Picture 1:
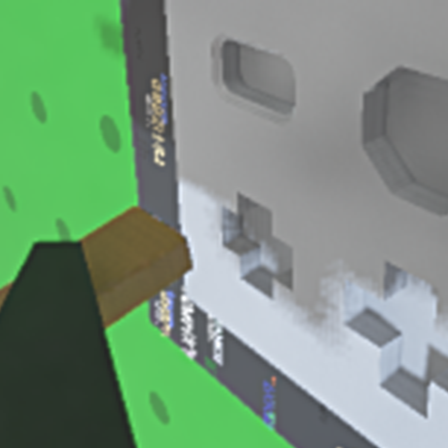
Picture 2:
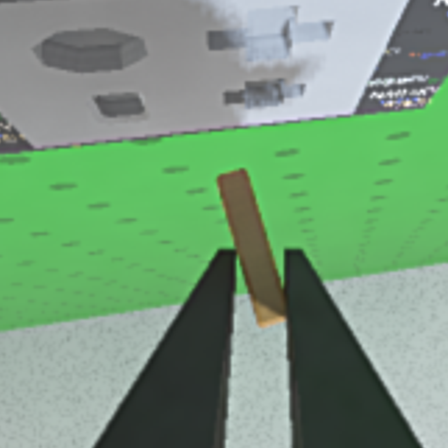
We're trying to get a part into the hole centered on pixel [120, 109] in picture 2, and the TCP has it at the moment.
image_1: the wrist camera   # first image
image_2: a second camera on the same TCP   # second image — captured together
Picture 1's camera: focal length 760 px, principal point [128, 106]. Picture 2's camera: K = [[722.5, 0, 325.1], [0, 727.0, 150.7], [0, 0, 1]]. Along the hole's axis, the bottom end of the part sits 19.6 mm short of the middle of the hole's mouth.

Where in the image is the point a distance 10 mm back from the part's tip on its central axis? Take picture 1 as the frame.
[119, 264]

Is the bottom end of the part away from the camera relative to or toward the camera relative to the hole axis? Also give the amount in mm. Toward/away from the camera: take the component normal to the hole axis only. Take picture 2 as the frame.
Away, 0.4 mm

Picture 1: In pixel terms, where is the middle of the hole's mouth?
[250, 78]

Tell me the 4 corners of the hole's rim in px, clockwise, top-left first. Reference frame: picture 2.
[89, 98], [137, 93], [147, 118], [104, 123]

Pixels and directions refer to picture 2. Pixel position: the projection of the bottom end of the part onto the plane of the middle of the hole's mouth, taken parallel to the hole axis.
[222, 100]

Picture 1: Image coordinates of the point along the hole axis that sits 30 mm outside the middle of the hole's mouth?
[106, 130]

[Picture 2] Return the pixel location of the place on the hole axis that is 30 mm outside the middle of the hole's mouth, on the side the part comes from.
[130, 233]

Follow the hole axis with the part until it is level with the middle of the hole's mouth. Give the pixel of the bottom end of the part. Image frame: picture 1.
[247, 196]

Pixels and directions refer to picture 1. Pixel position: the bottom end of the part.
[164, 234]

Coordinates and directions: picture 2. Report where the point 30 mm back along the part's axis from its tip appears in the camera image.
[268, 300]

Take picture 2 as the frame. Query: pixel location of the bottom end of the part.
[231, 178]

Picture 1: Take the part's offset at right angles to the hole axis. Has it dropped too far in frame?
Yes

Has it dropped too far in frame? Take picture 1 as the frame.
Yes
